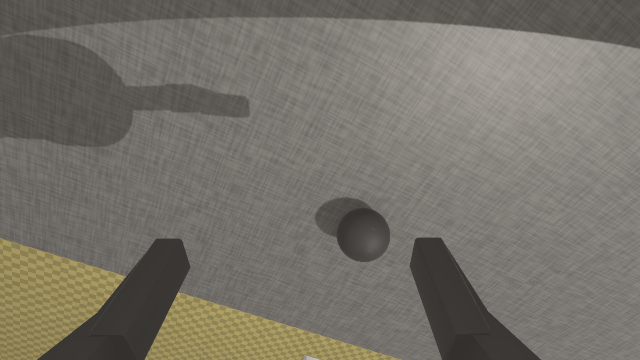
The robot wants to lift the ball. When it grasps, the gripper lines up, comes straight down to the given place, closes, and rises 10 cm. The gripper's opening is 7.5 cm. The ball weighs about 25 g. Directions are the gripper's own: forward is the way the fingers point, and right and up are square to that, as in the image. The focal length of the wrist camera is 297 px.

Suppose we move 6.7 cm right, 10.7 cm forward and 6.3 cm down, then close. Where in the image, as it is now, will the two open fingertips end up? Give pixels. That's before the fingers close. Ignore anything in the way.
(349, 213) and (450, 212)

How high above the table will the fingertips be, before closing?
2.7 cm

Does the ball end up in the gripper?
No.

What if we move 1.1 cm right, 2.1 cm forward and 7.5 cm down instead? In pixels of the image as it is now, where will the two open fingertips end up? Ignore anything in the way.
(256, 330) and (400, 330)

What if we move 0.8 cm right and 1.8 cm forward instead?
(226, 220) and (421, 219)

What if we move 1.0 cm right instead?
(216, 253) and (440, 252)
